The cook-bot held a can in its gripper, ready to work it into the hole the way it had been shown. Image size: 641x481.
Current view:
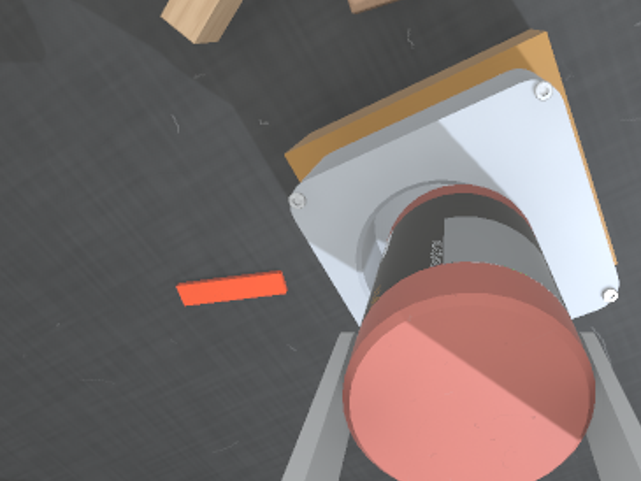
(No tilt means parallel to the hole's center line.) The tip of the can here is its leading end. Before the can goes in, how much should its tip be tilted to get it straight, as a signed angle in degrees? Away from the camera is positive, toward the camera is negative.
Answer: -2°
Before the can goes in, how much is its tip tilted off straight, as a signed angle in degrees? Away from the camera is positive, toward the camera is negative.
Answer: +2°
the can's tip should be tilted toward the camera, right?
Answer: yes
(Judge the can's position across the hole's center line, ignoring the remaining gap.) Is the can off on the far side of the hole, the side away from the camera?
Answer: No
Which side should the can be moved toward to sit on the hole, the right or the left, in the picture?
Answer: left
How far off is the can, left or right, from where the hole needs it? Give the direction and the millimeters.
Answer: 7.5 mm right
